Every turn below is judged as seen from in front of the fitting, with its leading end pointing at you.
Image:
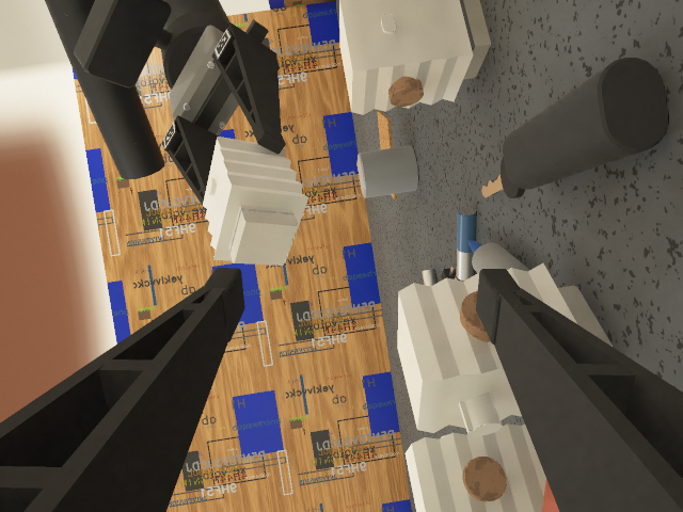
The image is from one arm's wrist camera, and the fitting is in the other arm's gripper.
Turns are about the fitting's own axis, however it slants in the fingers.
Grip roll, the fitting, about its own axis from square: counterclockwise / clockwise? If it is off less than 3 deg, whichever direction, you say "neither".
counterclockwise
